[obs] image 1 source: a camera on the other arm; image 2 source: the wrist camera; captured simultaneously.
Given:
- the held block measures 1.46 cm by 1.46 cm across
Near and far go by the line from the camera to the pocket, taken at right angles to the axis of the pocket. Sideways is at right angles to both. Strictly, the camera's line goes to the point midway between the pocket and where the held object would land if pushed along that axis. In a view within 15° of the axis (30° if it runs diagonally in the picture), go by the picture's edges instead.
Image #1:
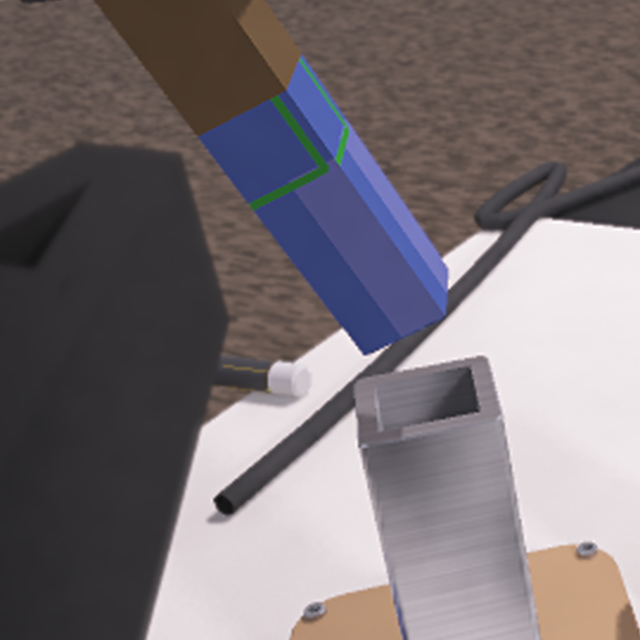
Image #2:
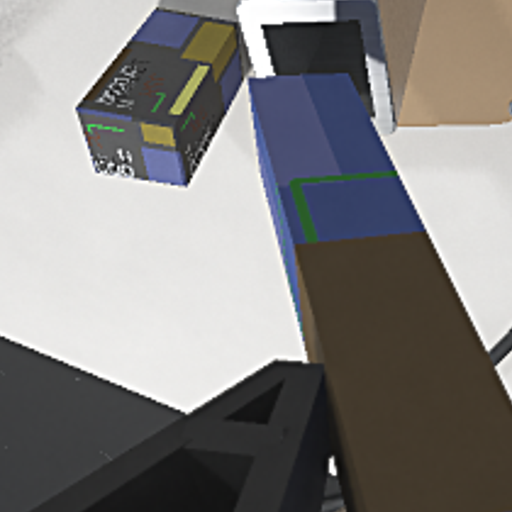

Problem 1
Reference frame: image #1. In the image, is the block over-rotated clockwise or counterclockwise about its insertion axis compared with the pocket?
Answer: clockwise
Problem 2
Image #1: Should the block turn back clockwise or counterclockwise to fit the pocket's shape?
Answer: counterclockwise
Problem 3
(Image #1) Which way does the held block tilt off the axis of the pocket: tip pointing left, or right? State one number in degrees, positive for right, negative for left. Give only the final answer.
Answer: 22
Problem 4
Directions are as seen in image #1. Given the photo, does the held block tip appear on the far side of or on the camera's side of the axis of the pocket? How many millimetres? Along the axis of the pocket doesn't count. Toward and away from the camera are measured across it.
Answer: 0 mm
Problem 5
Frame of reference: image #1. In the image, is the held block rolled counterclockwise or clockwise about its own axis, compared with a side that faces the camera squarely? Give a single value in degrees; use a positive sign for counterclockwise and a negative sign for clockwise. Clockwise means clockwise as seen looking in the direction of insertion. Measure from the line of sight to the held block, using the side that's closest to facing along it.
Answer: -21
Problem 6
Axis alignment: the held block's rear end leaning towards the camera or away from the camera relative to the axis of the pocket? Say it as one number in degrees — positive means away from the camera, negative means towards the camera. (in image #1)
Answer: -1
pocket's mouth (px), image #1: [426, 397]
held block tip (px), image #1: [409, 314]
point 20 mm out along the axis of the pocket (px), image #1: [404, 288]
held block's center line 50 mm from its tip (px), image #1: [220, 51]
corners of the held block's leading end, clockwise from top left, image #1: [377, 310], [447, 276], [444, 318], [369, 354]
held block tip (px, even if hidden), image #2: [301, 122]
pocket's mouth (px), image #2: [320, 73]
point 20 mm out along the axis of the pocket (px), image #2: [295, 137]
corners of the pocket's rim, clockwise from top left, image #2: [259, 23], [359, 19], [376, 118], [286, 120]
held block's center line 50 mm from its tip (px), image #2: [377, 332]
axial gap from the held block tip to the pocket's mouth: 15 mm
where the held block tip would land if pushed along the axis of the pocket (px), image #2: [320, 74]
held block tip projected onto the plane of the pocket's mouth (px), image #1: [426, 397]
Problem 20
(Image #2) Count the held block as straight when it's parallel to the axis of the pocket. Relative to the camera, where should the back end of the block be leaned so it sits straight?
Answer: Away from the camera
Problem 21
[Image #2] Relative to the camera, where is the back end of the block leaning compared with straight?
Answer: Toward the camera
